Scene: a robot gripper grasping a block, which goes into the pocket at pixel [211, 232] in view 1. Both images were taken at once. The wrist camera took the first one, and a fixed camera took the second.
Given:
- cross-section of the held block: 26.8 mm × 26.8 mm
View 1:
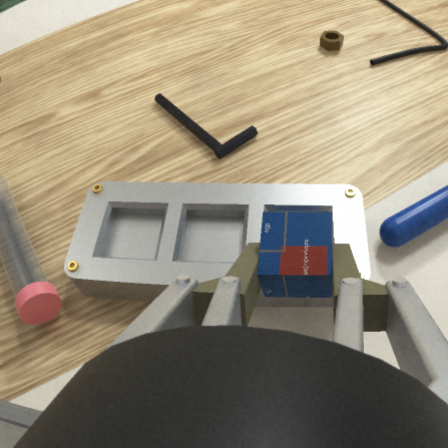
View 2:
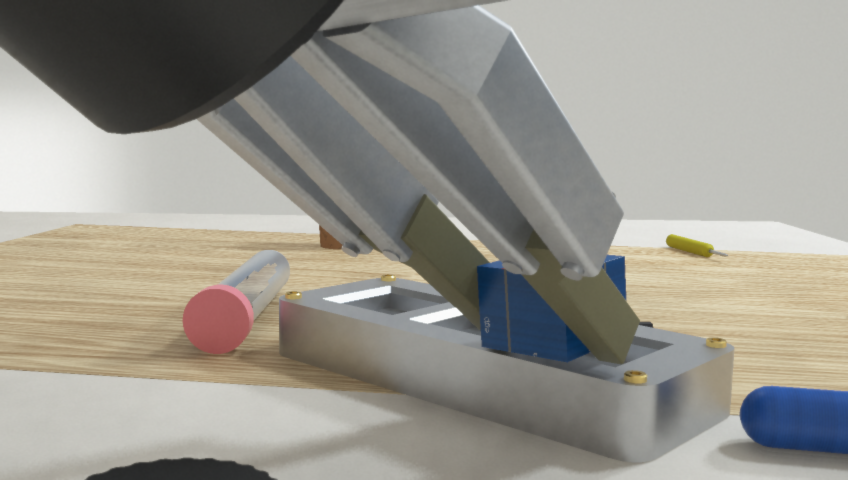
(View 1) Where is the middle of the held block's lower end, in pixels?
(298, 267)

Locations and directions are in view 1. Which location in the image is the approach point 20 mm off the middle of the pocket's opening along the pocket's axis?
(204, 204)

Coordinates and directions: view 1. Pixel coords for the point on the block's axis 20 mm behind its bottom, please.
(296, 243)

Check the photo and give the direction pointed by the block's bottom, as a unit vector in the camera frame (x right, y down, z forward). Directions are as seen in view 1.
[0.00, 0.61, 0.79]

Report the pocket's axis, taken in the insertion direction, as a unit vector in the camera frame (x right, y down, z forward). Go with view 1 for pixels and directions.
[-0.06, 0.65, 0.75]

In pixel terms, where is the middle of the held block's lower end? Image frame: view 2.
(554, 341)

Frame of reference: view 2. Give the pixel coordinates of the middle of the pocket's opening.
(483, 319)

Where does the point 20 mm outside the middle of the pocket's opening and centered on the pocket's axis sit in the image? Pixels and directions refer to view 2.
(485, 254)

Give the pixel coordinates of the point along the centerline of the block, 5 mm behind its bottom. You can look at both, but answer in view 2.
(553, 322)

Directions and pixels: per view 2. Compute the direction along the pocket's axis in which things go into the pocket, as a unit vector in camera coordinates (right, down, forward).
[-0.02, 0.99, 0.13]

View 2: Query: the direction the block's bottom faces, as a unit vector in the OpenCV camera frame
[0.07, 0.99, 0.13]

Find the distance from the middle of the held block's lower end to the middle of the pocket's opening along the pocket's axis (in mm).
4.2 mm

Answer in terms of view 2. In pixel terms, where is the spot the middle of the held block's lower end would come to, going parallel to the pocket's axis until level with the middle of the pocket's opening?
(554, 357)

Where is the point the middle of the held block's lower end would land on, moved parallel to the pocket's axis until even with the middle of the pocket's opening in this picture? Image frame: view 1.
(298, 272)

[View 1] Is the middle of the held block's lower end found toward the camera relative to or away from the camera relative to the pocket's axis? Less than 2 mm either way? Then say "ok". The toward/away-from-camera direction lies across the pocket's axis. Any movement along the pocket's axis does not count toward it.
Toward

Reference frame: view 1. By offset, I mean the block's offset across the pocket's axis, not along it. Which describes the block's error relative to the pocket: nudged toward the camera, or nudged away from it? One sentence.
It's nudged toward the camera.

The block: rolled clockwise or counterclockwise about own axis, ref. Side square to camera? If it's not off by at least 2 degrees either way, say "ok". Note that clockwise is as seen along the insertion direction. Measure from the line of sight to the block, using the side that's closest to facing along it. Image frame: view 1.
Clockwise

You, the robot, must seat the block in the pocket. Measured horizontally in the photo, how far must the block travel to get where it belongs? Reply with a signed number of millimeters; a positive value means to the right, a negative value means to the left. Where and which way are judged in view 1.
-35.1 mm

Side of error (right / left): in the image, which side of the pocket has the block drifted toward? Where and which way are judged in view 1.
Right

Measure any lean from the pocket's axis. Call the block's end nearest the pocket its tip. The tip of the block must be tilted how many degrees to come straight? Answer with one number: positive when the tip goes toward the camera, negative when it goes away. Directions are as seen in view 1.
+3°

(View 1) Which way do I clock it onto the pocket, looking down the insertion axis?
Counterclockwise

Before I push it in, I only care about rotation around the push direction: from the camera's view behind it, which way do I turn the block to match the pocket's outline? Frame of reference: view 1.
Counterclockwise

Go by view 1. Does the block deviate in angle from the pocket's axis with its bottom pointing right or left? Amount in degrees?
Right, 4 degrees

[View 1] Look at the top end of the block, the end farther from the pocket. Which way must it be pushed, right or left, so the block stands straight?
Right
